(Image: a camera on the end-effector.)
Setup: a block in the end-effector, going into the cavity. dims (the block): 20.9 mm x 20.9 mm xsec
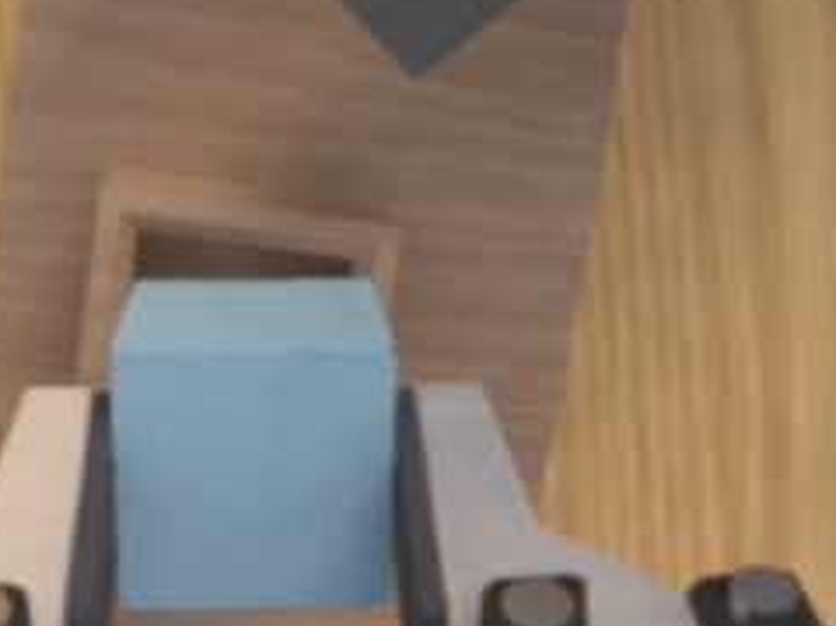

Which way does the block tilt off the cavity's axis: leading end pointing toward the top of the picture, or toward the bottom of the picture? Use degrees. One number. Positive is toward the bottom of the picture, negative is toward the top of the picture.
-1

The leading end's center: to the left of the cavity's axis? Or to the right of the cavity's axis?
Right

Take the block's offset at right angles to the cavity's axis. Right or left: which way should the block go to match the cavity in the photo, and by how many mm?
Left, 2.0 mm

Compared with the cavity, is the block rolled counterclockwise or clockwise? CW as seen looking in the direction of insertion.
Counterclockwise

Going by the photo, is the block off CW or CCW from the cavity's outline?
It's off 9° CCW.

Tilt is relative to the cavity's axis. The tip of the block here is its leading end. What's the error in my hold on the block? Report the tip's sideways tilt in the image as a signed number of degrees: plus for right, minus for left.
2°

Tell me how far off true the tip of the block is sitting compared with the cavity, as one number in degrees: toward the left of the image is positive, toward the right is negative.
-2°

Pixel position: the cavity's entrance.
x=231, y=354

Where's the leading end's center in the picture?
x=254, y=393

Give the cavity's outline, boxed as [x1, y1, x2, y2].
[108, 231, 357, 471]

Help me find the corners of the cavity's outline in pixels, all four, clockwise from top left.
x=135, y=231, x=357, y=262, x=322, y=471, x=108, y=443

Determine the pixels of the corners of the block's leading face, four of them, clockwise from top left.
x=135, y=281, x=370, y=279, x=368, y=498, x=142, y=500

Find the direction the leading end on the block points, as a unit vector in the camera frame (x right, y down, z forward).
[0.01, -0.13, 0.99]

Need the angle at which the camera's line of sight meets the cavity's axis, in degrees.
14

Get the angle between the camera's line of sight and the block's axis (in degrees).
17

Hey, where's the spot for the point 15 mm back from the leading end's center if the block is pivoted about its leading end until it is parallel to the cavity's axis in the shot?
x=259, y=444

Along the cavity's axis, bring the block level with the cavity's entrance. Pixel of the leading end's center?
x=250, y=357
